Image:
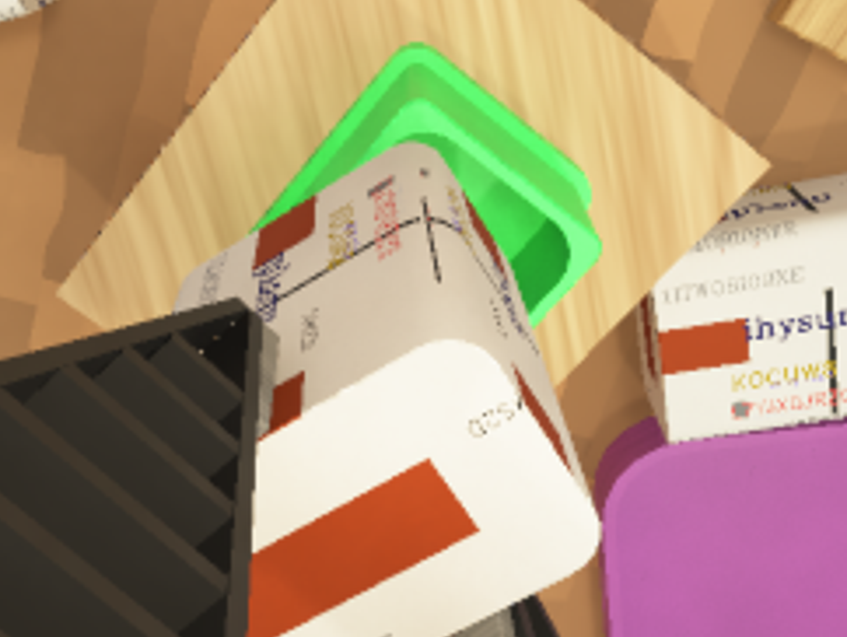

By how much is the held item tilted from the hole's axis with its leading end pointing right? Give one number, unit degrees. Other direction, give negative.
-3
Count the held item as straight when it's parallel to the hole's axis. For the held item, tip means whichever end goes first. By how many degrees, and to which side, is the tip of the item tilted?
3° to the left
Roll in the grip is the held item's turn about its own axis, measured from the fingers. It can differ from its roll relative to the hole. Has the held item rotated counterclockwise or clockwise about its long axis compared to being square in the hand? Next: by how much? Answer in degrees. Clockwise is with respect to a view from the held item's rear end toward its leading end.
Clockwise, 11°
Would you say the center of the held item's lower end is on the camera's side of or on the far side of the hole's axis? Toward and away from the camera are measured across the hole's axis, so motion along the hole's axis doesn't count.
Camera's side
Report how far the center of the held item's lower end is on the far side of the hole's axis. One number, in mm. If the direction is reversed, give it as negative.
-2
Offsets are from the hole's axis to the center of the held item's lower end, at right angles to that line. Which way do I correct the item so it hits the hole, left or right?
right
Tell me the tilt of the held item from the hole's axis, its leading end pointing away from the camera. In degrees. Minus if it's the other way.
-1
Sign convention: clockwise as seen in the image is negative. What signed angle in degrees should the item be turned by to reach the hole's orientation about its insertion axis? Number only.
19
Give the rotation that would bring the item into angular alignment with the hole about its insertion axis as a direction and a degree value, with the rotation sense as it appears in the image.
anticlockwise 19 deg
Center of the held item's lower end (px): (345, 288)
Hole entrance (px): (400, 302)
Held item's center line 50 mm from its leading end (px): (346, 494)
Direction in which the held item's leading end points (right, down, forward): [0.00, -0.40, 0.92]
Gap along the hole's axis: 2 mm
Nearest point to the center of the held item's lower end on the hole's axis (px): (400, 306)
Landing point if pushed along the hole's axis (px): (346, 283)
